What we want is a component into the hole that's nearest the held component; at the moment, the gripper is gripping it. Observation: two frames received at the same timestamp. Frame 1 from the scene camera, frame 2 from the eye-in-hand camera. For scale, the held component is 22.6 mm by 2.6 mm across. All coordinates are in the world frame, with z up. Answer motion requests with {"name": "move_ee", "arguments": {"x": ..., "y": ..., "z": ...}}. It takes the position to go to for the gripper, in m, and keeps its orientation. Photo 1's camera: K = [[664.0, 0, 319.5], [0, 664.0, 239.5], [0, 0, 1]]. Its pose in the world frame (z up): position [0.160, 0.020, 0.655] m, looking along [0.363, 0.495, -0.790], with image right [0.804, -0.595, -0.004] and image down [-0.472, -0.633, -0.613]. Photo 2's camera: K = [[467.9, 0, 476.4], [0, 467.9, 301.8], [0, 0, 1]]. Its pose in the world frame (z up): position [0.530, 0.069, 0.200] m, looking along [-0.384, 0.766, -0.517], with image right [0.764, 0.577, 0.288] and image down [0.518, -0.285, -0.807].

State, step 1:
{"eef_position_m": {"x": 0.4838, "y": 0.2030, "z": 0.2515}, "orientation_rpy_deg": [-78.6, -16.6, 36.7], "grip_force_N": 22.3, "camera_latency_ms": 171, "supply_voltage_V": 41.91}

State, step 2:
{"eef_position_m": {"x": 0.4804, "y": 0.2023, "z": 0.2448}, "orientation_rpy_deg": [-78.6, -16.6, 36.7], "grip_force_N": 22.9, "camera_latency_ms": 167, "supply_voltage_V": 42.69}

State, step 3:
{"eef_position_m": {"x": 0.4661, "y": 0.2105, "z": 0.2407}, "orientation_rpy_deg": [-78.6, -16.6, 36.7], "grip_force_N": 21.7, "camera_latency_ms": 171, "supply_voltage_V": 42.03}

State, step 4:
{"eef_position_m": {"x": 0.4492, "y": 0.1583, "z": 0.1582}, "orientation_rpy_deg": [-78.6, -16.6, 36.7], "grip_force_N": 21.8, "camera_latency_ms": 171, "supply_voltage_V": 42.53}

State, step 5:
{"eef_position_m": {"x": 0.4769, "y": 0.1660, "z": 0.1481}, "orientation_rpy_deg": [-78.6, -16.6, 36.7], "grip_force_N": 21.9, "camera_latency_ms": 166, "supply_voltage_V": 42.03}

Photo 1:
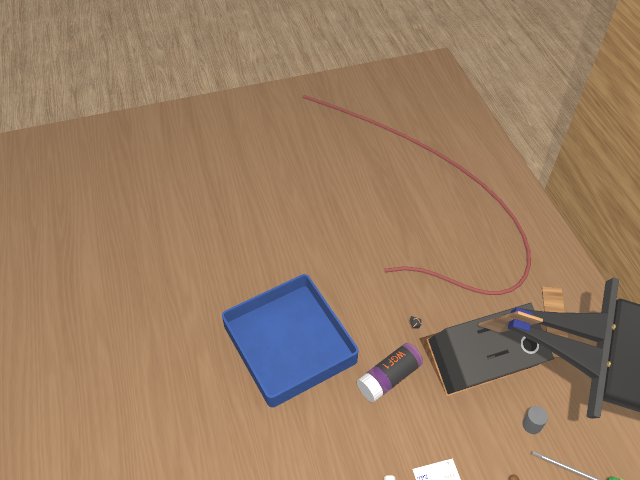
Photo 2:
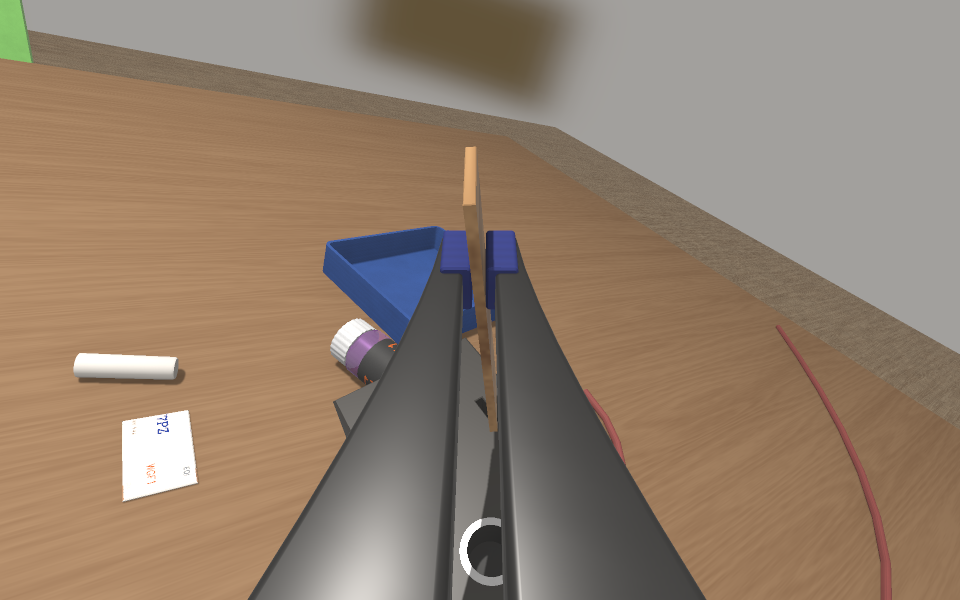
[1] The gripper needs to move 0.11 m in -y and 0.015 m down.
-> {"name": "move_ee", "arguments": {"x": 0.4769, "y": 0.0560, "z": 0.1331}}
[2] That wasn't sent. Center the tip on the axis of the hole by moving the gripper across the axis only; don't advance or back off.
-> {"name": "move_ee", "arguments": {"x": 0.4790, "y": 0.1653, "z": 0.1481}}
